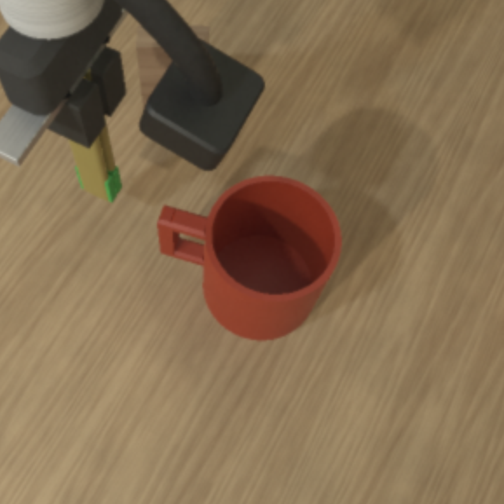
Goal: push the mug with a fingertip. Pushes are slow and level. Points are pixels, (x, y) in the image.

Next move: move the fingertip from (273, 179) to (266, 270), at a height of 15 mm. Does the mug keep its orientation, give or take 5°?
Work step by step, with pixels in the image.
In the image, it goes mostly down.
The center of mass is at (254, 263). Projected to the push's height, it's at (251, 274).
The push's line passes right of the center of mass.
Pushing down, right of the center of mass, turns it clockwise.
Answer: No.
